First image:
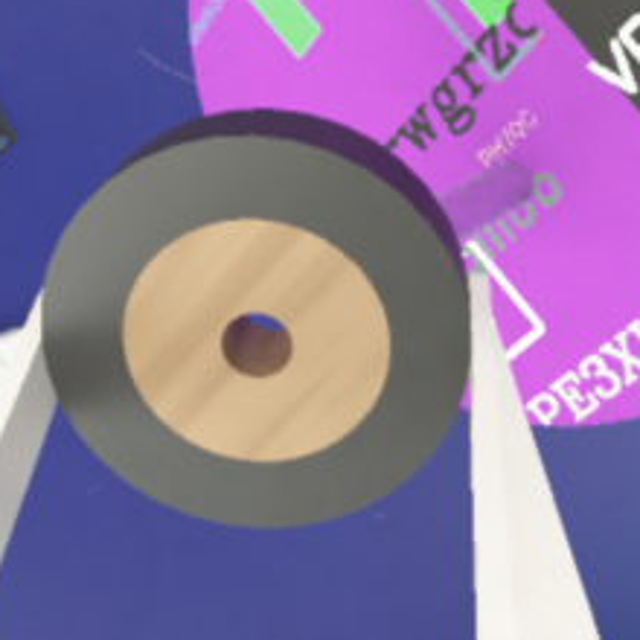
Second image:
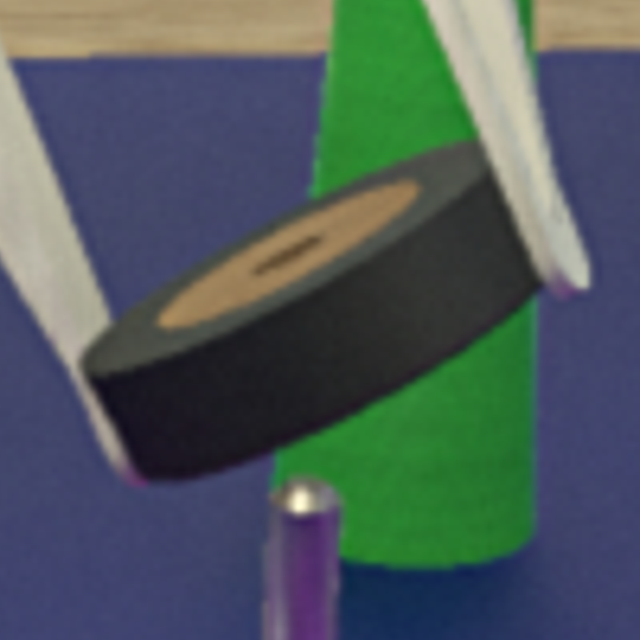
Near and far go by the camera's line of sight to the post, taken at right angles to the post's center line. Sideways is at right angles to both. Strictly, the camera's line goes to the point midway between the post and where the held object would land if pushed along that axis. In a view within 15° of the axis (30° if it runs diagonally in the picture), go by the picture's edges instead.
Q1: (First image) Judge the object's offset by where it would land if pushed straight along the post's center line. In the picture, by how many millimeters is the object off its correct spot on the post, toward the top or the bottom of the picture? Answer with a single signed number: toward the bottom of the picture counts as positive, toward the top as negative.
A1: -2 mm

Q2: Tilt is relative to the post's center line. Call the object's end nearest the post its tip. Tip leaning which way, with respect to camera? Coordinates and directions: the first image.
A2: Away from the camera.

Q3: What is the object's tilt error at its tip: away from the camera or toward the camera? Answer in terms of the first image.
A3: The tip is off by 27° away from the camera.

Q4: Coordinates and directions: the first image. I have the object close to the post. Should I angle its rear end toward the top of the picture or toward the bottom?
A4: Top

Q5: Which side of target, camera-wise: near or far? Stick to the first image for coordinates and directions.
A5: Far.
